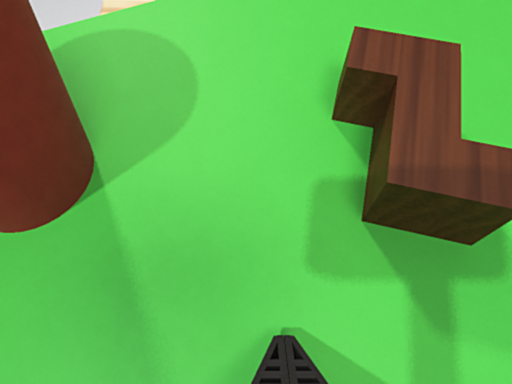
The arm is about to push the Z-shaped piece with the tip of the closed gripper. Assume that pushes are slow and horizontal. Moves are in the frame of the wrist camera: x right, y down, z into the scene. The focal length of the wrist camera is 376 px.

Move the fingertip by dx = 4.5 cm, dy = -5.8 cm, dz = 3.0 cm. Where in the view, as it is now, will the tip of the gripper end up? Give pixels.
[385, 175]

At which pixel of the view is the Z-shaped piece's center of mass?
[411, 132]

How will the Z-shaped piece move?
It slides along with almost no turn.
